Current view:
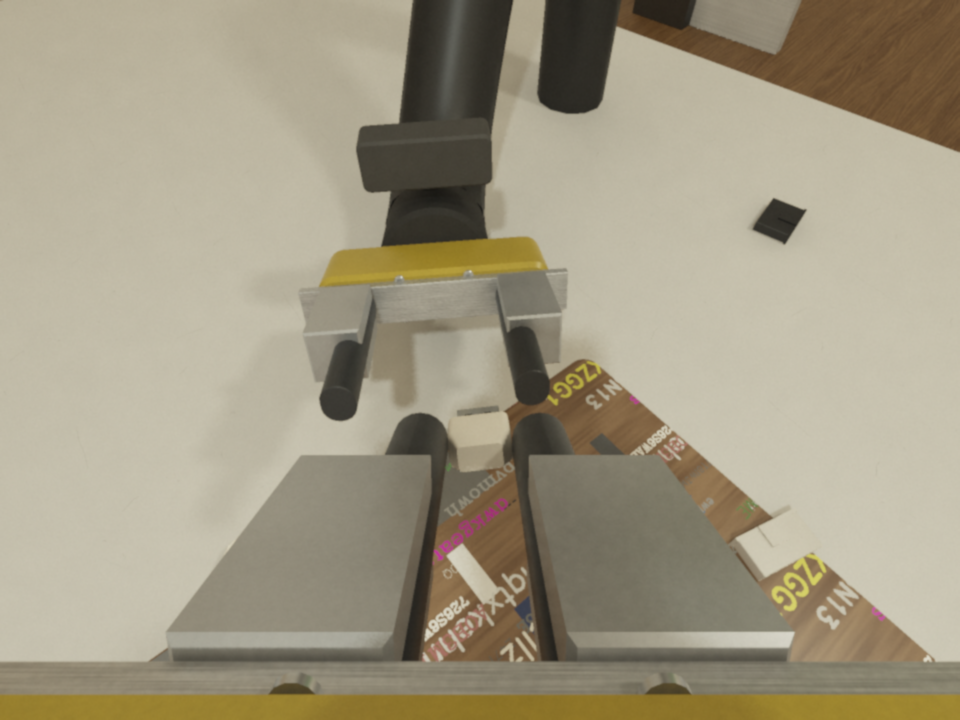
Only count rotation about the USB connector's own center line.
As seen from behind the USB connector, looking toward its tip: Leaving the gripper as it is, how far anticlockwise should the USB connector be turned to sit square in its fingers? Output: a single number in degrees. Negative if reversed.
-7

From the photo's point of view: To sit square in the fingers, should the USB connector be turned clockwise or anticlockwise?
clockwise

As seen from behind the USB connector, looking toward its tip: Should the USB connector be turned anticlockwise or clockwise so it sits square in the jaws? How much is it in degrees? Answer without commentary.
clockwise, 7°
